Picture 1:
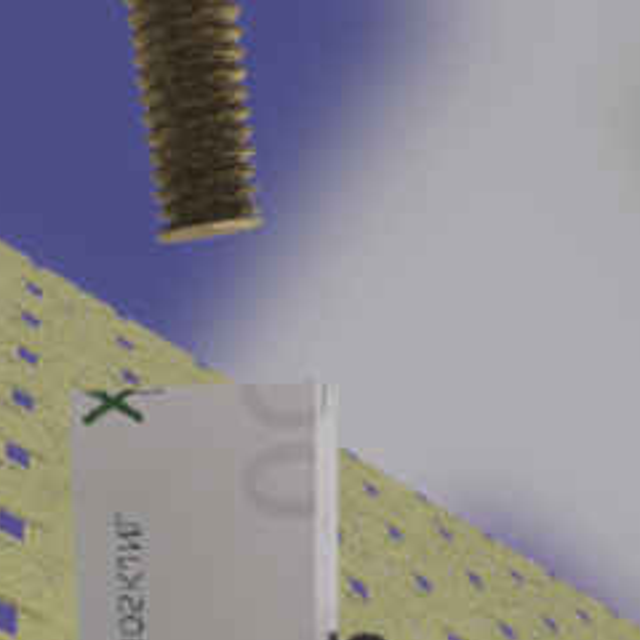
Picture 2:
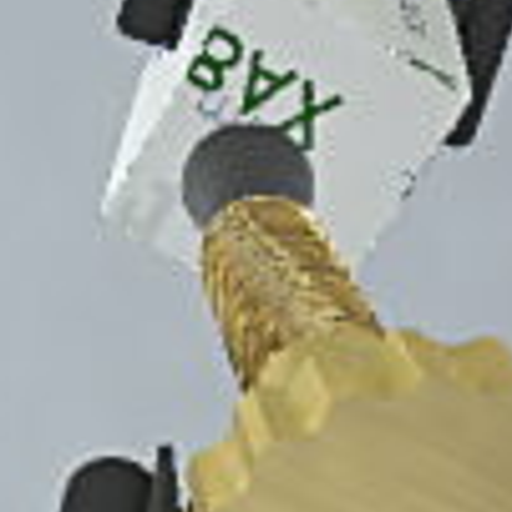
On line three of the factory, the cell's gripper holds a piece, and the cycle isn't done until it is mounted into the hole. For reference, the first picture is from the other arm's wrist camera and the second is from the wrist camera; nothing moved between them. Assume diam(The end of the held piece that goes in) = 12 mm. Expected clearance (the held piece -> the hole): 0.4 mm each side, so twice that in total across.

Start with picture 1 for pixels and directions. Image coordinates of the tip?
(210, 234)
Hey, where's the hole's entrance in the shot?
(233, 392)
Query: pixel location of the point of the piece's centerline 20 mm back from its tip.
(185, 33)
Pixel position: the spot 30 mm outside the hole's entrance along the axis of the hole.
(229, 105)
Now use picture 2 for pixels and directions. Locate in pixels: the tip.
(263, 257)
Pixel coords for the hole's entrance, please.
(248, 186)
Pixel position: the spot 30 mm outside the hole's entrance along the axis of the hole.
(236, 295)
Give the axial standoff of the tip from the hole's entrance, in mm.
17.0 mm
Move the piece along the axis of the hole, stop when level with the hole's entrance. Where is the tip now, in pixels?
(268, 198)
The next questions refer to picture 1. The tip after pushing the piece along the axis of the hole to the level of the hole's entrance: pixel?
(213, 393)
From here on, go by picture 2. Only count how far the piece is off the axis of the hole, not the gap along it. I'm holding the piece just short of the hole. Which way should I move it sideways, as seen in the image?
Left.
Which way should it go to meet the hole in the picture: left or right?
Left
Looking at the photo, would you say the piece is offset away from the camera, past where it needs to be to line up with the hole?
Yes
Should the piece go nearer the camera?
Yes
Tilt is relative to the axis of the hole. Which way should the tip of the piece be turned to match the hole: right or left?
Right
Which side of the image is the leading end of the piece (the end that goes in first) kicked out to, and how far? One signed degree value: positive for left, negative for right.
8°
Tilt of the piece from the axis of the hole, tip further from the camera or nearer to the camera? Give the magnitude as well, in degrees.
further, 5°
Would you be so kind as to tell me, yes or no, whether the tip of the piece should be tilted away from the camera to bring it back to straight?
No
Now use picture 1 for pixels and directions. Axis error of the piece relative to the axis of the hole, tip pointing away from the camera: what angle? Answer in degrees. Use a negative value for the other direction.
+7
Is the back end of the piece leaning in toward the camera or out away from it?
toward
